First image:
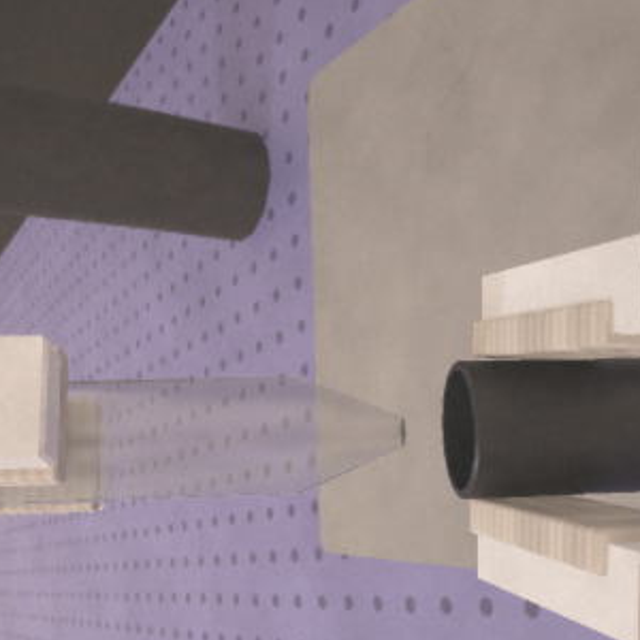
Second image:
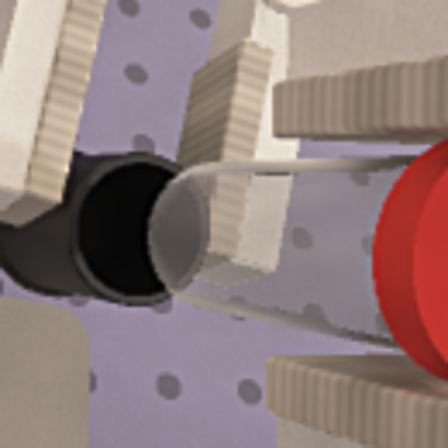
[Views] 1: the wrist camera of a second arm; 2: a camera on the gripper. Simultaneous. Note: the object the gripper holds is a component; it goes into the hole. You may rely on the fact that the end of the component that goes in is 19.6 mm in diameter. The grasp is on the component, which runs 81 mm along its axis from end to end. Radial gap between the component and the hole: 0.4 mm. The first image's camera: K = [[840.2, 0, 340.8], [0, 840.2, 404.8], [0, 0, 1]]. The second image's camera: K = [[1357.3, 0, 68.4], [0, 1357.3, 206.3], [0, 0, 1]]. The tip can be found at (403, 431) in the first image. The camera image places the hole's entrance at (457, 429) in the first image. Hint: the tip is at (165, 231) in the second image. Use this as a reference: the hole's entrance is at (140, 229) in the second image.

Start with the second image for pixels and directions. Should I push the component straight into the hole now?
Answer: Yes. It's lined up and straight, so guide it straight in.
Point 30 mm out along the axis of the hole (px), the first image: (280, 435)
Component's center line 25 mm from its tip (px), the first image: (253, 436)
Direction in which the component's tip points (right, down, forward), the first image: [0.99, -0.03, 0.12]
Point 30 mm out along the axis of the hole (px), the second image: (227, 237)
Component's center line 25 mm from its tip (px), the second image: (242, 238)
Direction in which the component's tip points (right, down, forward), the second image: [-0.32, -0.02, 0.95]
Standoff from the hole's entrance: 9.4 mm
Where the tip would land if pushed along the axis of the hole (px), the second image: (140, 229)
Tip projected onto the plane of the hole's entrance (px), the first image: (457, 429)
